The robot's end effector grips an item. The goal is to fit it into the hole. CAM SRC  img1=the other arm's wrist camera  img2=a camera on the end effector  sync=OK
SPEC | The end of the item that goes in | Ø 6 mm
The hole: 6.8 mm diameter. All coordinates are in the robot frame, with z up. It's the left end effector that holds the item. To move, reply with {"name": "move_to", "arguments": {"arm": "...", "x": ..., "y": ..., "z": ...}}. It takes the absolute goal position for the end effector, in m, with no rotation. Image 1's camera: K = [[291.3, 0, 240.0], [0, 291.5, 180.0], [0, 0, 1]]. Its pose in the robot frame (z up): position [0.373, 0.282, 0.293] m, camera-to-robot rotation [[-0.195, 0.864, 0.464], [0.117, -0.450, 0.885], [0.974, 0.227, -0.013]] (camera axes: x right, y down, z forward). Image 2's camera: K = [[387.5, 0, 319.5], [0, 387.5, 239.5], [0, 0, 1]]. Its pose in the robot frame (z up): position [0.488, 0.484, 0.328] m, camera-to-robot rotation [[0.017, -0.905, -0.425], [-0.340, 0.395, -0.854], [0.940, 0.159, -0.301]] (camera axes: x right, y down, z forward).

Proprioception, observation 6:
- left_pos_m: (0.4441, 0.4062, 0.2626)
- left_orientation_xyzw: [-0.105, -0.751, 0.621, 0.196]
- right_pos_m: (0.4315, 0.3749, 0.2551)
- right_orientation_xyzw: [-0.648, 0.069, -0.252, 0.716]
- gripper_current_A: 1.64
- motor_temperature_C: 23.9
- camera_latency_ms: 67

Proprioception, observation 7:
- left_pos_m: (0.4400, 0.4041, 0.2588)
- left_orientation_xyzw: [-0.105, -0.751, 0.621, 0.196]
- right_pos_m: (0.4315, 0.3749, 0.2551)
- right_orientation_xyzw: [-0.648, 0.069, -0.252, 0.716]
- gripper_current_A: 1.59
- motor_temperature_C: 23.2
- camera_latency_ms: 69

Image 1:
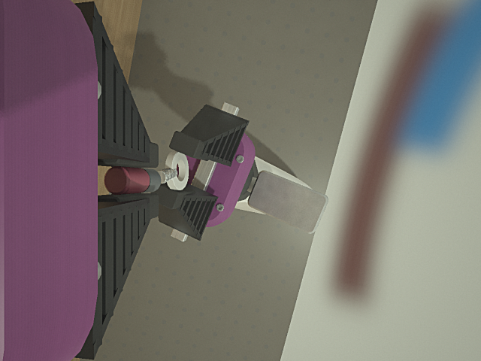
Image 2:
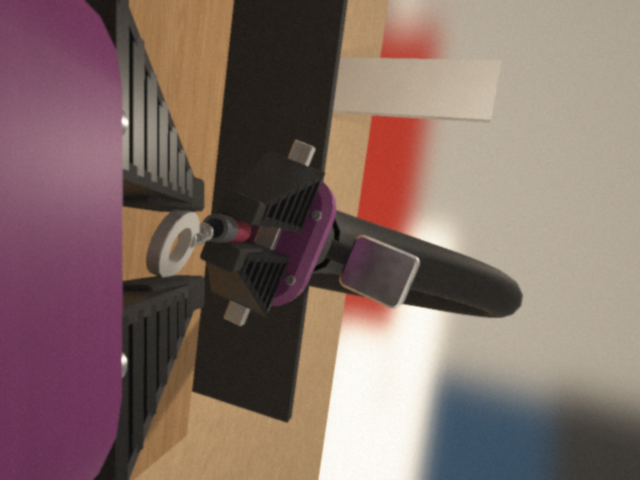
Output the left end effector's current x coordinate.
0.4400 m

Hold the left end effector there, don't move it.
{"name": "move_to", "arguments": {"arm": "left", "x": 0.4400, "y": 0.4041, "z": 0.2588}}

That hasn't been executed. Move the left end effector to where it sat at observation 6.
{"name": "move_to", "arguments": {"arm": "left", "x": 0.4441, "y": 0.4062, "z": 0.2626}}

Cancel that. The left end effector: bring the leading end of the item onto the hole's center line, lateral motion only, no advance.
{"name": "move_to", "arguments": {"arm": "left", "x": 0.4414, "y": 0.4035, "z": 0.2584}}

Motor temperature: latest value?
23.2 C
